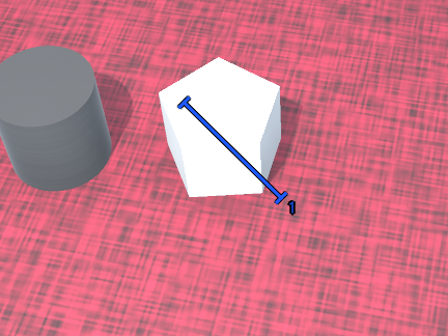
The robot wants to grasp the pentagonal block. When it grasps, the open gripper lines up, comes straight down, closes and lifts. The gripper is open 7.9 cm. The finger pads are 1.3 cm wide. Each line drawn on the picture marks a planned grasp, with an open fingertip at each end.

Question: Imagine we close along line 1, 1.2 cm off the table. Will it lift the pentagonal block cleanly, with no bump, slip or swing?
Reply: Yes.
